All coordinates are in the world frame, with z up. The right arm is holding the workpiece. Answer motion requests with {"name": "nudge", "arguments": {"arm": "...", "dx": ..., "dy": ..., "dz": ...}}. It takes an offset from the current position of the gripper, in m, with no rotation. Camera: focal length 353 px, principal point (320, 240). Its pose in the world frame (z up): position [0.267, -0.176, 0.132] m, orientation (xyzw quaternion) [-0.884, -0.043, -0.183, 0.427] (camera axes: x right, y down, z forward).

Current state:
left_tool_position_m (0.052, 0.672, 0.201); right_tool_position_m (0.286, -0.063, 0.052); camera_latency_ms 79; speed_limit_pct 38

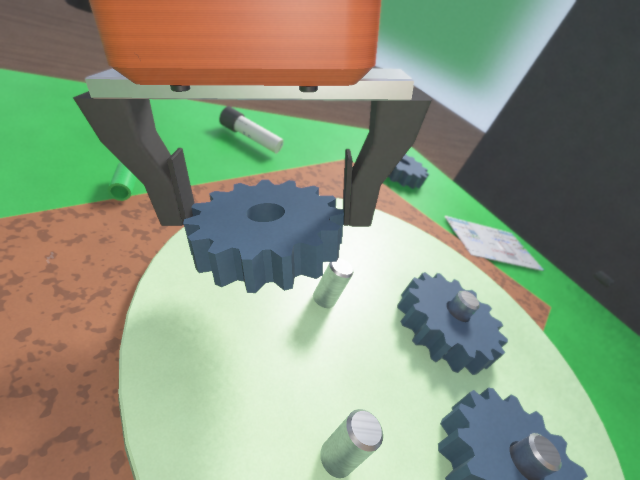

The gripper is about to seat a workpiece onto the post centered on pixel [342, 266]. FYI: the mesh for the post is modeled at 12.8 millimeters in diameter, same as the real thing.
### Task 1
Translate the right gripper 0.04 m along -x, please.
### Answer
{"name": "nudge", "arguments": {"arm": "right", "dx": -0.040, "dy": 0.000, "dz": 0.000}}

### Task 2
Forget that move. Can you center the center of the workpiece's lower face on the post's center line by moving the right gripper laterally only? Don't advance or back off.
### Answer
{"name": "nudge", "arguments": {"arm": "right", "dx": 0.039, "dy": 0.011, "dz": 0.000}}
